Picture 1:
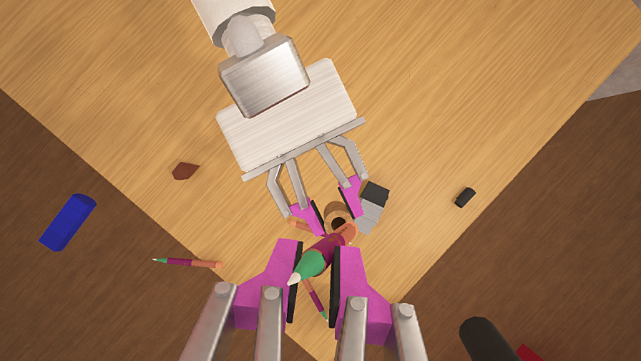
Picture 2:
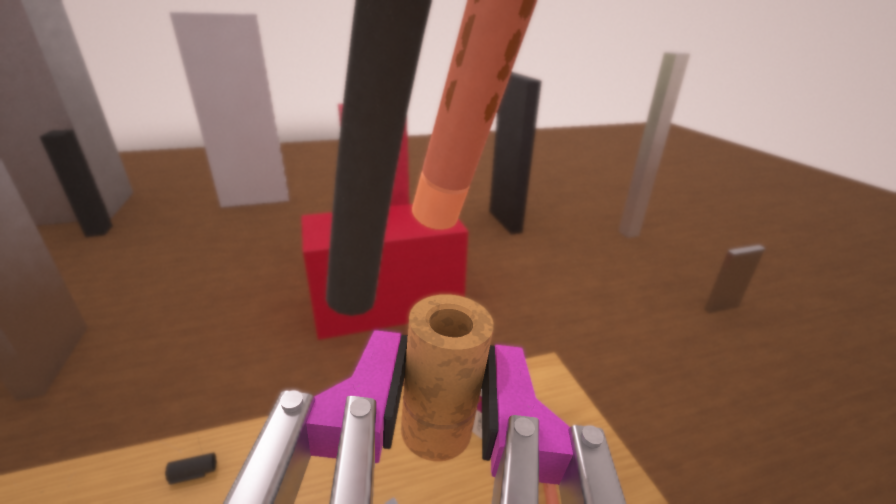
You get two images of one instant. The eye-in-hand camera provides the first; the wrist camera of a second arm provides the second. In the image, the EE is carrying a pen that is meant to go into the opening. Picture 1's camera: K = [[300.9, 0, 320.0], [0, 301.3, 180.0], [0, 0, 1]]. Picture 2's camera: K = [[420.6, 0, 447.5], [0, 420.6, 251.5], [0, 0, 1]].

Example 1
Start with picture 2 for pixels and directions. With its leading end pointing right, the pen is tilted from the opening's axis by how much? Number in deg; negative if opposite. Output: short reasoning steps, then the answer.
Leading end at (433, 216)
30 mm back along its center line: (475, 85)
If it were straight, that would be at (448, 70)
The difference has a component of 28.9 px right
At about 5.59 px/mm, that's 28.9 / 5.59 = 5.2 mm
Its back end leans asin(5.2 / 30) = 10° that way, so its leading end points left
=> -10
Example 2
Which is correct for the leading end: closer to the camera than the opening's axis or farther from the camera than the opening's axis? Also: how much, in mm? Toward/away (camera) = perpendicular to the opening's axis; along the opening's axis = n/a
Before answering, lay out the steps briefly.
Picture 2: leading end at (433, 216), opening at (451, 319)
Picture 1: leading end at (350, 229), opening at (338, 224)
Let g be the gap along the axis, d the offset away from picture 2's camera, and s the offset to the right in picture 2
s ≈ -7.1 mm
In picture 2 it looks 21.5 mm out along the axis: 0.78 g + 0.63 d + 0.03 s = 21.5
In picture 1 it looks 4.4 mm out along the axis: 0.25 g + 0.95 d + 0.21 s = 4.4
Solving: g = 29.0 mm, d = -1.4 mm
=> 1.4 mm closer
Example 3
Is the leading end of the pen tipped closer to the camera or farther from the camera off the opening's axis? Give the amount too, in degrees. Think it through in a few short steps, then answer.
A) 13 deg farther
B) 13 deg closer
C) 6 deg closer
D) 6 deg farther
If it were straight, the pen would be seen about 65° from end-on
It's seen about 52° from end-on
Its back end leans 65 - 52 = 13° closer to the camera, so its leading end points farther from the camera
=> A
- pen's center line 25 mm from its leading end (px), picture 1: (343, 235)
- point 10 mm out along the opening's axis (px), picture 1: (339, 228)
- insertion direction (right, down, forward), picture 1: [0.00, -0.10, 1.00]
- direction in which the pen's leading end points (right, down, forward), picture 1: [0.25, 0.02, 0.97]
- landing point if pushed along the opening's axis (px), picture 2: (423, 319)
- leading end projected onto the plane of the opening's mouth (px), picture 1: (346, 219)
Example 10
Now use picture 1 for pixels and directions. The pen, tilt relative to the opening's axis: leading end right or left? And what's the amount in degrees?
14 deg right
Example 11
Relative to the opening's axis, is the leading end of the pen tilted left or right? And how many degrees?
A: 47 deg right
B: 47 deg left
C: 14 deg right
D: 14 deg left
C
